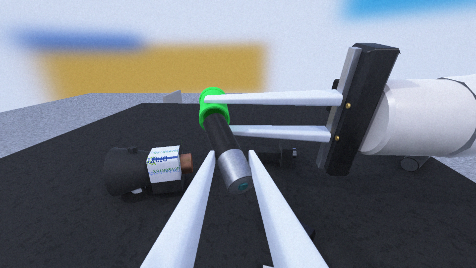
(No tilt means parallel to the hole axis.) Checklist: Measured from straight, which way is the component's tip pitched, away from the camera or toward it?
The tip is pitched 12° toward the camera.
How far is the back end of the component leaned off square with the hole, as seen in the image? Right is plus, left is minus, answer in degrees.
14°
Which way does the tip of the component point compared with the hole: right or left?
Left
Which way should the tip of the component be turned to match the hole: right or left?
Right
